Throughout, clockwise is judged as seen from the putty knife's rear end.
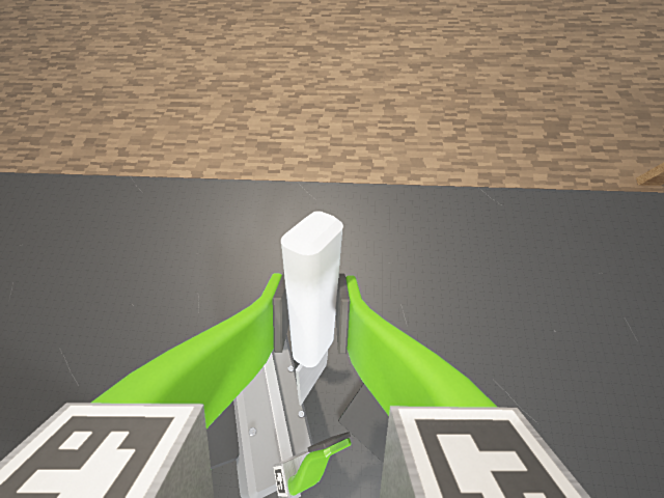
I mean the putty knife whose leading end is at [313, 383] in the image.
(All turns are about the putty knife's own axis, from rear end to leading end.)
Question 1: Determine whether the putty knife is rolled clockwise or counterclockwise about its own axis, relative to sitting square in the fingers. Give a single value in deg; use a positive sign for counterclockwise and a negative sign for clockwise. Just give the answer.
-31
